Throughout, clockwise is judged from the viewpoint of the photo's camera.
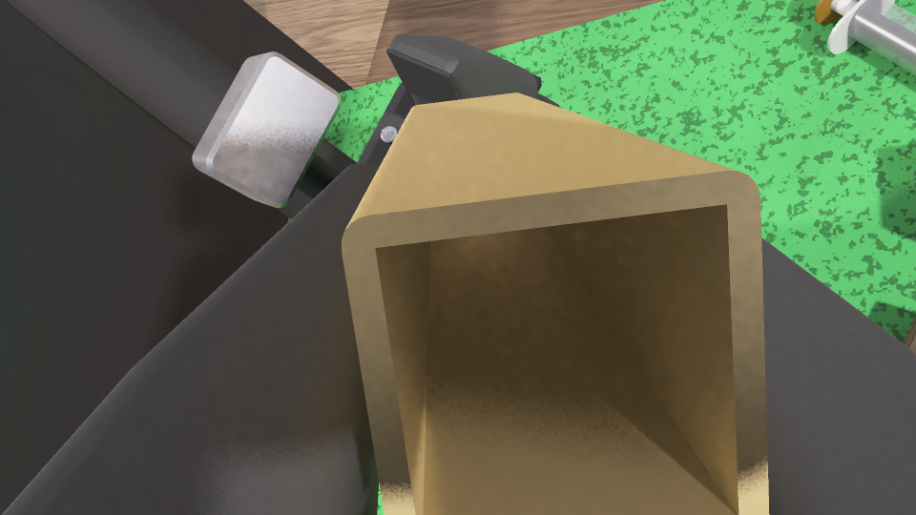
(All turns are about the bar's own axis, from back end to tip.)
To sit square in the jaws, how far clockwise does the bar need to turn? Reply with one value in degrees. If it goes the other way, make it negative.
+6.6
